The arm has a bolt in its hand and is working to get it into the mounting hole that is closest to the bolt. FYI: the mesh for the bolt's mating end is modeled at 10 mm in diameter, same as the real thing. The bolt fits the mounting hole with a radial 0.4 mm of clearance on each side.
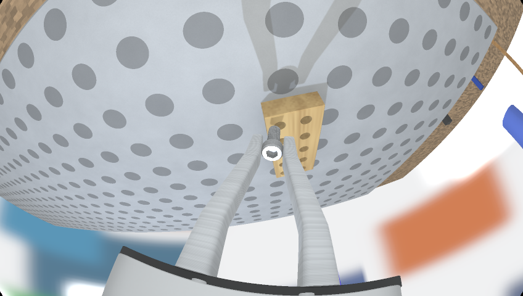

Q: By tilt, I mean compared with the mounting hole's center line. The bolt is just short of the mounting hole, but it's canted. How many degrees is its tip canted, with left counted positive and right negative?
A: -11°
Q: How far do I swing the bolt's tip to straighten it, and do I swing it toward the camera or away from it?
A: 21°, toward the camera
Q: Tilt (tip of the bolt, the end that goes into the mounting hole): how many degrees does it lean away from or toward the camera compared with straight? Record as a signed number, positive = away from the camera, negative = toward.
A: 21°
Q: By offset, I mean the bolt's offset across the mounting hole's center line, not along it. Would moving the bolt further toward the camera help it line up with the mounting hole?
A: No
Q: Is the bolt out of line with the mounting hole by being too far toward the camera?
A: Yes
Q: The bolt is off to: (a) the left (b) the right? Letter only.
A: a
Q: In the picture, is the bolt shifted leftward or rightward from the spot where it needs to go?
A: It's shifted leftward.
